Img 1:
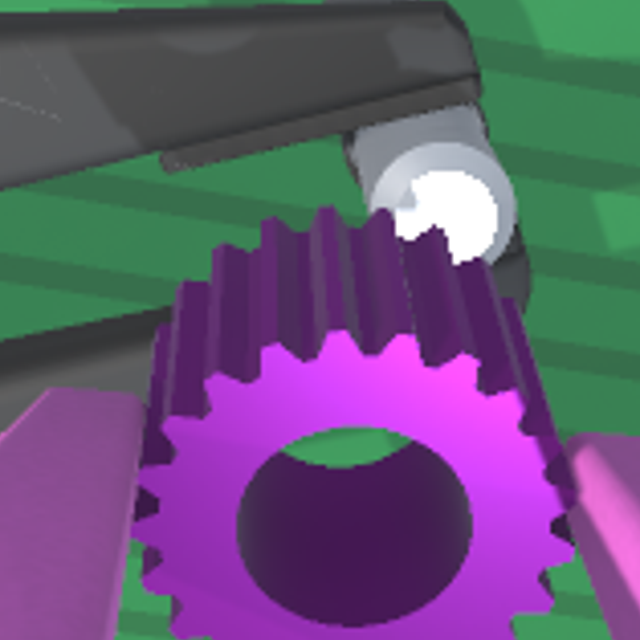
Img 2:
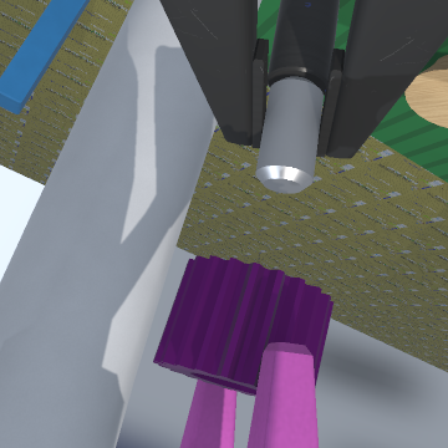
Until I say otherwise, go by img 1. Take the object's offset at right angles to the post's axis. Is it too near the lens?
No
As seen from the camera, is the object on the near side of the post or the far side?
far
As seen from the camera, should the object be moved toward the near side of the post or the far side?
near
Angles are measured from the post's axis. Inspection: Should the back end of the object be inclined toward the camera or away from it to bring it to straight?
The back end should be inclined 7° toward the camera.
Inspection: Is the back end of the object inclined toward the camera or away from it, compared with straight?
The back end is inclined 7° away from the camera.
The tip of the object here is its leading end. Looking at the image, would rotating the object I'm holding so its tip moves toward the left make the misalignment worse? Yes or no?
No
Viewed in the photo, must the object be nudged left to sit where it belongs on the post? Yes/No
No
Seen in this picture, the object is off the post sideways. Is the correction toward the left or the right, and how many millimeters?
Toward the right, 10.9 mm
